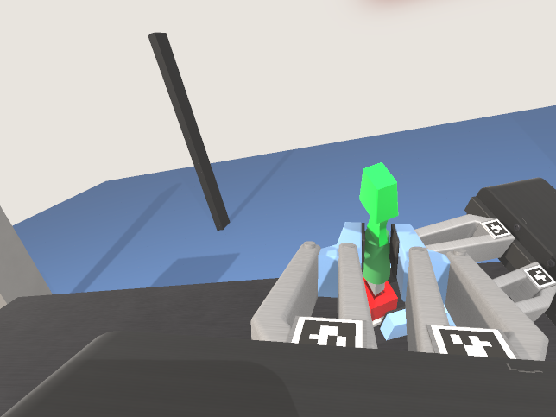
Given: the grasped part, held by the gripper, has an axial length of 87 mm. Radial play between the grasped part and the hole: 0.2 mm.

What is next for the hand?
It's lined up and straight, so guide it straight in.
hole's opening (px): [374, 286]
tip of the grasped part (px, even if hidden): [375, 285]
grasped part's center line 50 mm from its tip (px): [377, 232]
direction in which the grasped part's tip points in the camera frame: [0.09, 0.61, 0.79]
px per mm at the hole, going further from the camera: 1.5
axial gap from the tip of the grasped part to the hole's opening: 2 mm
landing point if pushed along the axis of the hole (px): [375, 286]
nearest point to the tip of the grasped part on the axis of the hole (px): [374, 285]
